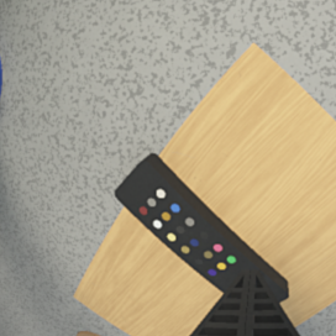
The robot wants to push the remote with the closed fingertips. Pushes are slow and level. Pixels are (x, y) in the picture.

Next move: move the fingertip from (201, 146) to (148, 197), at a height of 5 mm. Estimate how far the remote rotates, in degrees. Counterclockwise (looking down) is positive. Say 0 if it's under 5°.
21
